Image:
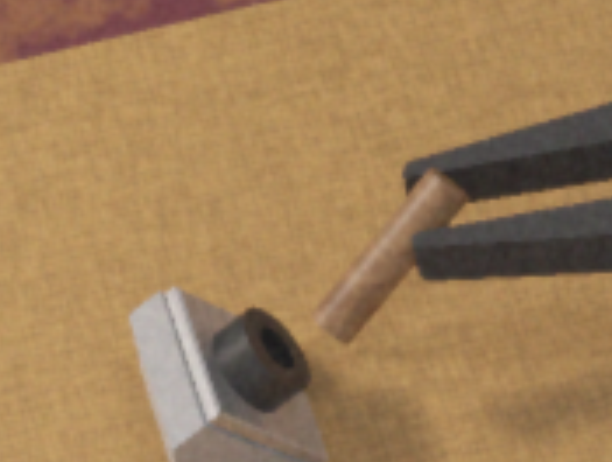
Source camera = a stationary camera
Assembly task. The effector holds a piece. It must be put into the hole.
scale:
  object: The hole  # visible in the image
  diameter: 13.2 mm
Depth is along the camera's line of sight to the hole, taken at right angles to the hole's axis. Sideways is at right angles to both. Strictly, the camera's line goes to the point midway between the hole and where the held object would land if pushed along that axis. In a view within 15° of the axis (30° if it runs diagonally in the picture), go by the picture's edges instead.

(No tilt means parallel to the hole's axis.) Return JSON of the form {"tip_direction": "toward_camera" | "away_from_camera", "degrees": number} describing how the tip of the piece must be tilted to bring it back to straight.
{"tip_direction": "away_from_camera", "degrees": 11.3}
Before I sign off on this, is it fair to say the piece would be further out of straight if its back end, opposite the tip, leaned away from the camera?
Yes
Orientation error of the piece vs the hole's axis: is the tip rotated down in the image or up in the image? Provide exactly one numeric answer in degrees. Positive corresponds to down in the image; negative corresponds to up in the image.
13.1
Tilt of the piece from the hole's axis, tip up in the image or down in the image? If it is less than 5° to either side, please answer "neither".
down
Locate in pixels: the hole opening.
(277, 348)
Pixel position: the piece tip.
(330, 328)
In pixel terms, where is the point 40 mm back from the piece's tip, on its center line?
(426, 212)
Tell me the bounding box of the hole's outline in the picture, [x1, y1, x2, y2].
[259, 327, 294, 369]
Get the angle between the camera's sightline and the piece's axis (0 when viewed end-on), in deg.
78.1°
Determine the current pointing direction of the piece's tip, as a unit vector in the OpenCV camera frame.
[-0.64, 0.72, 0.27]
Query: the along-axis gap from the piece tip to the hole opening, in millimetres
16.0 mm
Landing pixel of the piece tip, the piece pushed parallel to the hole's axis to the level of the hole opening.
(286, 361)
